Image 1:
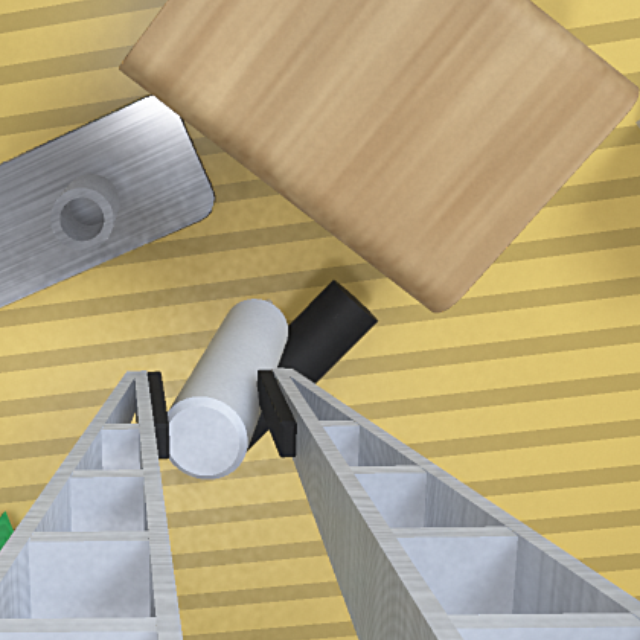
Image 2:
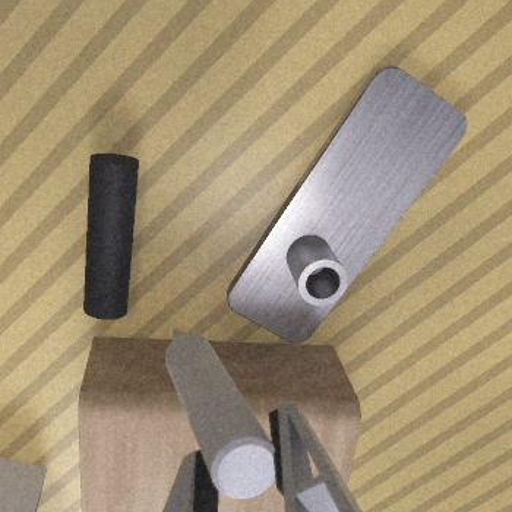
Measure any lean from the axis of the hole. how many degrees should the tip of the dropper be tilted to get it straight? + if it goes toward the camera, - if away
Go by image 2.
+4°
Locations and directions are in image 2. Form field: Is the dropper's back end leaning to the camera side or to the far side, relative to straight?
The back end leans 4° to the camera side.
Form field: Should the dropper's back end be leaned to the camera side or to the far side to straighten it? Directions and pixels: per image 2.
The back end should be leaned 4° to the far side.
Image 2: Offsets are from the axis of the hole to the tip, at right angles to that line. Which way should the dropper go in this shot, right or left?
It should go right.
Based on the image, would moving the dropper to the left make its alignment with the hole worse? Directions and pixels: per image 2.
Yes
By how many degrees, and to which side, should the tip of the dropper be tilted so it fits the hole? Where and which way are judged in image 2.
11° to the right
